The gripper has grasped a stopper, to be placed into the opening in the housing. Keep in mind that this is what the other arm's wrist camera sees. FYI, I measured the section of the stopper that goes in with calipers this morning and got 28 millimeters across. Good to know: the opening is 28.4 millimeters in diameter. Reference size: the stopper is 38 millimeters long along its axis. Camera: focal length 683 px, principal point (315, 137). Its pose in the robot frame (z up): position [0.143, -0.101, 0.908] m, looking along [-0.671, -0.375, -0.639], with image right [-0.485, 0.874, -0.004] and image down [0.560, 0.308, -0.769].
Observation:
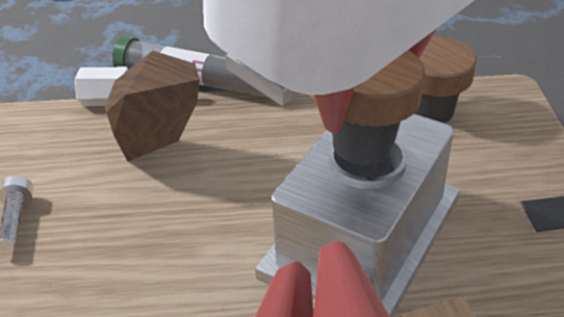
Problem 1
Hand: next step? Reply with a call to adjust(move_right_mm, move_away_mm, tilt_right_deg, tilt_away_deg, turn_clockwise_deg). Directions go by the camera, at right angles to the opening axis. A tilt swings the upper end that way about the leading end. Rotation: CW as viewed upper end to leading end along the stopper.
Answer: adjust(2.3, 3.3, -3, -1, 0)
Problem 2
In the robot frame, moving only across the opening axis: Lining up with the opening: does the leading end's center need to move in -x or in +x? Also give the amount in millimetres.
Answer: -x, 4 mm
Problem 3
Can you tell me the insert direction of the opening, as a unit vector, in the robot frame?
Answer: [0.00, 0.00, -1.00]
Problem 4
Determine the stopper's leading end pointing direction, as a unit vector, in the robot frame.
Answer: [0.04, -0.04, -1.00]
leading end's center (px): (362, 144)
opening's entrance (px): (367, 154)
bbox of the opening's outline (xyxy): [333, 132, 402, 177]
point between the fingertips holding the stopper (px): (368, 101)
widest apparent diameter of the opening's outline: 69 px
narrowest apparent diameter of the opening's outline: 45 px
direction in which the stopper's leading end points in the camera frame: [-0.05, 0.78, 0.63]
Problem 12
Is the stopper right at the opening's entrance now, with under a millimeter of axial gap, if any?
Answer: no
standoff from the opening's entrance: 8 mm
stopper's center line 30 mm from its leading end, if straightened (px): (366, 83)
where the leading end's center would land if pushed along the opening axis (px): (361, 159)
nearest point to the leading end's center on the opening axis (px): (368, 139)
